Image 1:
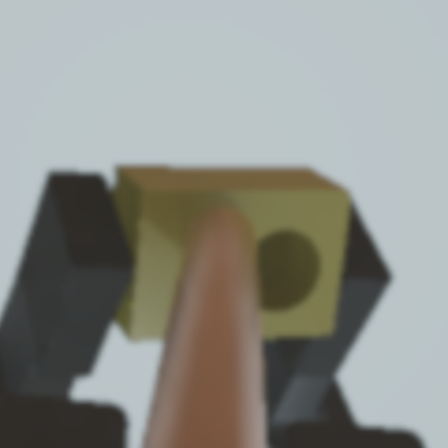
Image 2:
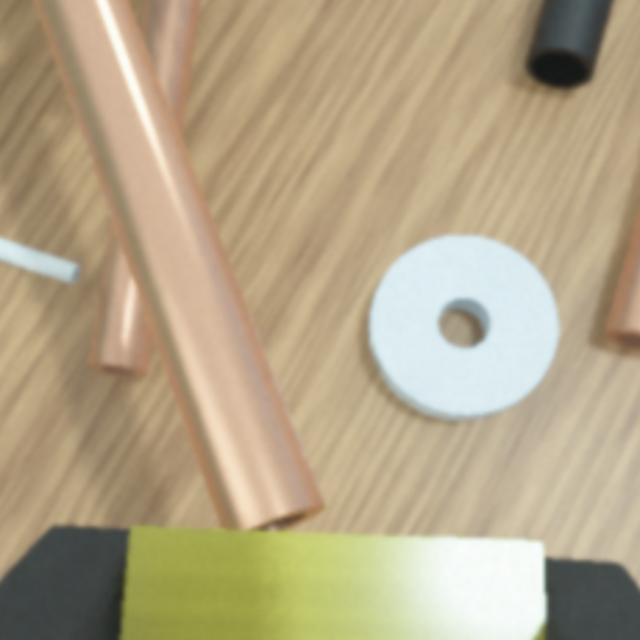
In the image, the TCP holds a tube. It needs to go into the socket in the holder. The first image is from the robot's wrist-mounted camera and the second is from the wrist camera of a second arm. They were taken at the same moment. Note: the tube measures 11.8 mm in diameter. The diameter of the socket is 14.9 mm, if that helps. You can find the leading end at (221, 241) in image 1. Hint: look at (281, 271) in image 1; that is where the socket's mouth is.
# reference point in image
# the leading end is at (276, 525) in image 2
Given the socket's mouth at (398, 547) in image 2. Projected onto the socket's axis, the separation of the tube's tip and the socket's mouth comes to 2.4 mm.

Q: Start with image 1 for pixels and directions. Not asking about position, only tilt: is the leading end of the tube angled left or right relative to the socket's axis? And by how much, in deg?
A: 22° right
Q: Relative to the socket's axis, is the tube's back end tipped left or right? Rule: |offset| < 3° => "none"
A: Left
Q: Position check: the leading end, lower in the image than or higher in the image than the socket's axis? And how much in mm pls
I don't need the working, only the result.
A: 8 mm higher
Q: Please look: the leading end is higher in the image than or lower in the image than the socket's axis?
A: Higher
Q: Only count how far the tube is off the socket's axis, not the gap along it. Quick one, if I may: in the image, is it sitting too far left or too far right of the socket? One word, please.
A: left
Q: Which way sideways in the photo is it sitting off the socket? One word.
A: left
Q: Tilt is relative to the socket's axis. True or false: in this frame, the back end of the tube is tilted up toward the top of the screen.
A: True
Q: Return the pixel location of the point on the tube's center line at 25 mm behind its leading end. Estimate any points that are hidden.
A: (217, 281)
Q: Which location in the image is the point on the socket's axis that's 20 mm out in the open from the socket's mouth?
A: (334, 313)
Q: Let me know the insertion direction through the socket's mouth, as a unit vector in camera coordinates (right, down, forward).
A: [-0.34, -0.26, 0.90]
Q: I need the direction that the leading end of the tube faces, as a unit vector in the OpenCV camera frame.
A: [0.05, -0.19, 0.98]
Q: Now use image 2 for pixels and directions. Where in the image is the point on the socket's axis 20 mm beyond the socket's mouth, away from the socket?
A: (400, 363)
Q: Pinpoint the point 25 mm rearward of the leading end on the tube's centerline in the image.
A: (203, 329)
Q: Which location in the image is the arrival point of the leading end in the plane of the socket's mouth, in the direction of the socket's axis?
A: (275, 547)
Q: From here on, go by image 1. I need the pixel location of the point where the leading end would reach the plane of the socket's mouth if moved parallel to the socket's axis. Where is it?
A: (215, 237)
